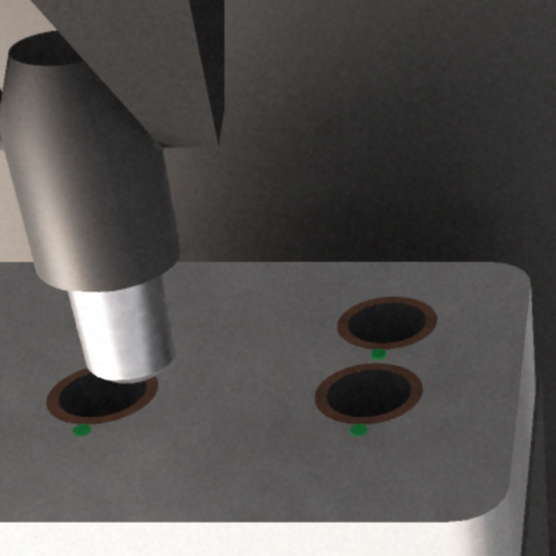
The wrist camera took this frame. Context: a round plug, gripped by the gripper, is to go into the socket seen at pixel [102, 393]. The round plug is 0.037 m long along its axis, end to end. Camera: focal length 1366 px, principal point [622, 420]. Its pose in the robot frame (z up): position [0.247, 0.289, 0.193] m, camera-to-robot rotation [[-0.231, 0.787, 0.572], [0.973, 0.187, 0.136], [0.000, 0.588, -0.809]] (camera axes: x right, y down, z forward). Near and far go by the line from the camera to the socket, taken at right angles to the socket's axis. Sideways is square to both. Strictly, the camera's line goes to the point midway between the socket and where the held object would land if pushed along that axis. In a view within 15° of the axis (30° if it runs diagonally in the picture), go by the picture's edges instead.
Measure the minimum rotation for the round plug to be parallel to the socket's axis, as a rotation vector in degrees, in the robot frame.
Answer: [0, 0, 1]
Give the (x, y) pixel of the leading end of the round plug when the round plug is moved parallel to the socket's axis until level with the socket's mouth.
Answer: [153, 443]
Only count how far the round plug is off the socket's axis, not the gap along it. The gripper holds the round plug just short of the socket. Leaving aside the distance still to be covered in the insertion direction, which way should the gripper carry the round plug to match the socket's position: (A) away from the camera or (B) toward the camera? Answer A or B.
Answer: A
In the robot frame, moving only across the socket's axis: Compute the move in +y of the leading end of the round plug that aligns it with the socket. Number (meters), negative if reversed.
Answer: -0.0089
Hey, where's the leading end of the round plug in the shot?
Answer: [134, 366]
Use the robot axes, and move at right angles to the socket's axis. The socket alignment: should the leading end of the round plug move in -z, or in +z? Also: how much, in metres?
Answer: 0.0104 m -z
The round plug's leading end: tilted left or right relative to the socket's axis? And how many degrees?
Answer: 1 degree left
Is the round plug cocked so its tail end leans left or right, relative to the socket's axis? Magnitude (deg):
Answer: 1 degree right
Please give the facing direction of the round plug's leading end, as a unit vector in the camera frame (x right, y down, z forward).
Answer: [-0.02, 0.81, 0.59]
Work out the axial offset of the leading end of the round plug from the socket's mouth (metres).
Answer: 0.0109
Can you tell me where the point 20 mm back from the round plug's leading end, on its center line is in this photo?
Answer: [97, 206]
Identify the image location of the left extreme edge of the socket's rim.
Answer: [58, 402]
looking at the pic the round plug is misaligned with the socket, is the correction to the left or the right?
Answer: to the left
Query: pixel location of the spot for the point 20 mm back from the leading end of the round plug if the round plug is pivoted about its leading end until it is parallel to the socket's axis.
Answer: [93, 206]
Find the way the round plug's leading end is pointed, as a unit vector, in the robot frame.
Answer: [0.98, 0.21, 0.00]
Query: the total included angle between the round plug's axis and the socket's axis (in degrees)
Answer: 1
